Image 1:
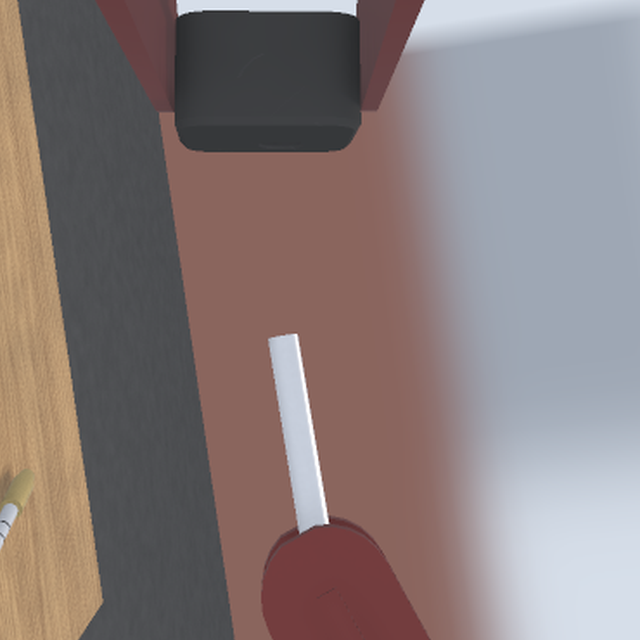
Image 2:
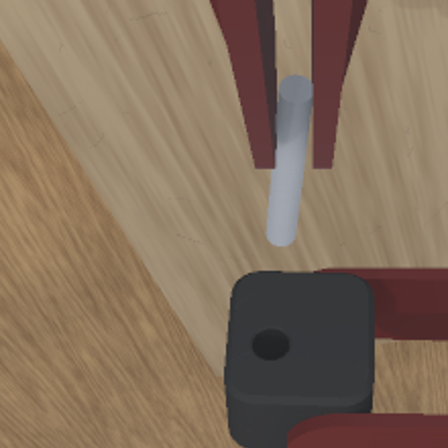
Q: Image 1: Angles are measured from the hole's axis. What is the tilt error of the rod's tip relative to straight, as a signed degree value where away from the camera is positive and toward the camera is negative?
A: +4°

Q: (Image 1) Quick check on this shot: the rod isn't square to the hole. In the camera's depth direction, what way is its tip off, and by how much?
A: Away from the camera, 4°

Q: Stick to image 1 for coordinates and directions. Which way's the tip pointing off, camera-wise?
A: Away from the camera.

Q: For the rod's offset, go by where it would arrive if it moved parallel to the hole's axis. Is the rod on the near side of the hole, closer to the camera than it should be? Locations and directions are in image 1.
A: Yes

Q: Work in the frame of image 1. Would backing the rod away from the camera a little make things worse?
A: No

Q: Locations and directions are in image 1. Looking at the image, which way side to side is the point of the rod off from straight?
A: Left

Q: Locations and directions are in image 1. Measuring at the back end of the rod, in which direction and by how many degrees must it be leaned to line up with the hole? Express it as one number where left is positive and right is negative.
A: +9°

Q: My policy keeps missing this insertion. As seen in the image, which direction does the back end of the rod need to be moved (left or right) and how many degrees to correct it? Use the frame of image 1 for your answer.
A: Left, 9 degrees
